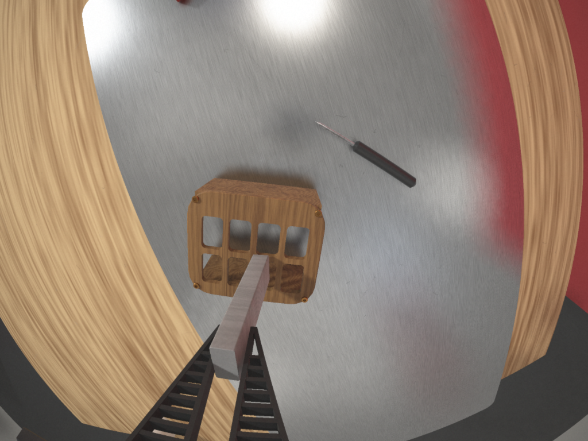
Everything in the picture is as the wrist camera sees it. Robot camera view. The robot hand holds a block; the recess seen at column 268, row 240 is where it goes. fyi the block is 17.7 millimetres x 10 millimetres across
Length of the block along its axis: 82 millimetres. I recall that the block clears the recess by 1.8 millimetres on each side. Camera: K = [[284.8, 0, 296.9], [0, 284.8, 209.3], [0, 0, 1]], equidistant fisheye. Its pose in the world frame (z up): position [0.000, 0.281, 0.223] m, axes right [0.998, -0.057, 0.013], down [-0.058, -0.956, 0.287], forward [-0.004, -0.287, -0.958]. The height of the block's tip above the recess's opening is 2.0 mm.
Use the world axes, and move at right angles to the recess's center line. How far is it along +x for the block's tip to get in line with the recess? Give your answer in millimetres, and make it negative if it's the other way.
5.7

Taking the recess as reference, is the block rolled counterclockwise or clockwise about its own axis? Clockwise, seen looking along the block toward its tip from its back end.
Counterclockwise

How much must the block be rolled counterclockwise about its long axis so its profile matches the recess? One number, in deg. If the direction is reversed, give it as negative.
-6

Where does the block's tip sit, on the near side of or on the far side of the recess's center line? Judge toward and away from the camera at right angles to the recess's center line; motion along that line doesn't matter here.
Far side

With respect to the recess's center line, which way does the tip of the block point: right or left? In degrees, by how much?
Right, 4°

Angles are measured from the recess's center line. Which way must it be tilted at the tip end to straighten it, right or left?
left

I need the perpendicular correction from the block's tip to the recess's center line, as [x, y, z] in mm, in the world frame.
[5.7, 17.3, 0.0]

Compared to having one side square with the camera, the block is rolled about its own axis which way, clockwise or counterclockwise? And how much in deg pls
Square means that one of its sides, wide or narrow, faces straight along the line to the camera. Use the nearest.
Counterclockwise, 20°

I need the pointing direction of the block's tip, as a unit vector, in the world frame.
[0.07, -0.02, -1.00]

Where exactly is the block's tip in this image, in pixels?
[261, 267]

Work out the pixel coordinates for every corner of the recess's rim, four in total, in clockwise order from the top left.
[258, 222], [281, 225], [277, 257], [255, 254]

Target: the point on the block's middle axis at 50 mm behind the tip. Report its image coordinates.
[243, 316]

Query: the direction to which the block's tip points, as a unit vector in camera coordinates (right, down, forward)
[0.06, -0.27, 0.96]

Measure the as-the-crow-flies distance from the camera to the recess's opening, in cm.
17.1 cm

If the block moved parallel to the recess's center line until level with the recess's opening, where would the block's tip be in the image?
[261, 266]

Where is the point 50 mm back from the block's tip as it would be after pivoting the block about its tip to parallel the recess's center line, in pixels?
[250, 317]
